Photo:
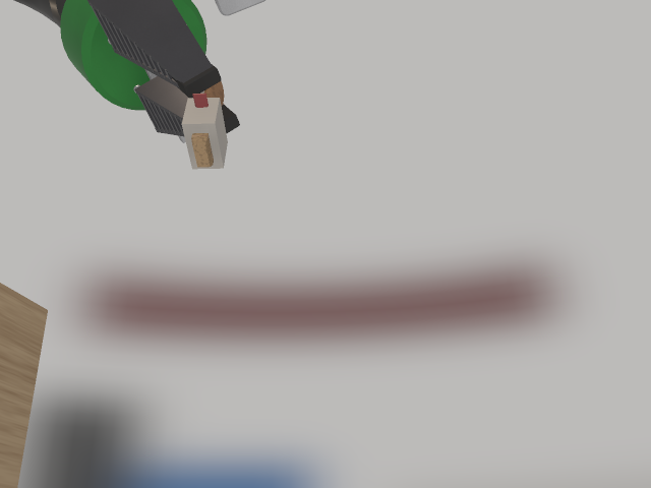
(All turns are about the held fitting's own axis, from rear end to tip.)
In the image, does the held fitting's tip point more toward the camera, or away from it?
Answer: toward
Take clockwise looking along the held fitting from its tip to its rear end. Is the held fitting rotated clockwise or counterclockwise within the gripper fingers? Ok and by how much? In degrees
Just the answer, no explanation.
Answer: clockwise, 11 degrees
